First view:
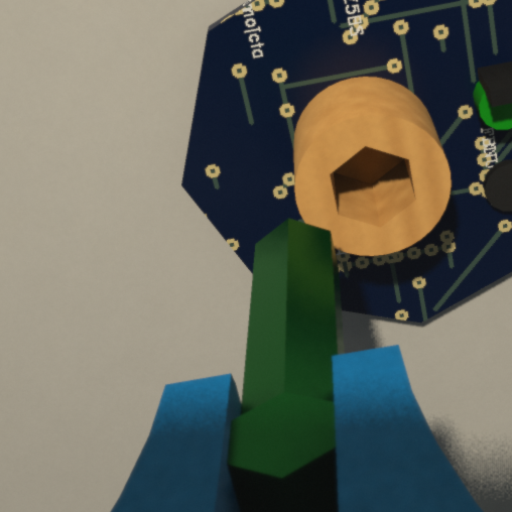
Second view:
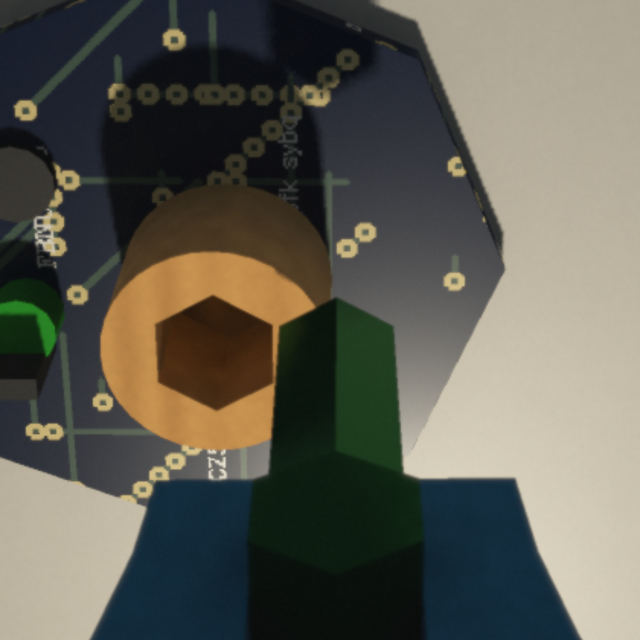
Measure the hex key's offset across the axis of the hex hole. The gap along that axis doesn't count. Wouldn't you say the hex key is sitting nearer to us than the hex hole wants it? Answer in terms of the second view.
Yes
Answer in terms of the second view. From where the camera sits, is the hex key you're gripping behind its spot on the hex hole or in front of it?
In front
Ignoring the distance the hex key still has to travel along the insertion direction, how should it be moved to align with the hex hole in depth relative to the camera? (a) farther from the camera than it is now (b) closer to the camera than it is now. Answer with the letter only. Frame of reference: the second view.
a
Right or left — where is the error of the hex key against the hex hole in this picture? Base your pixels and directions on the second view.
Right
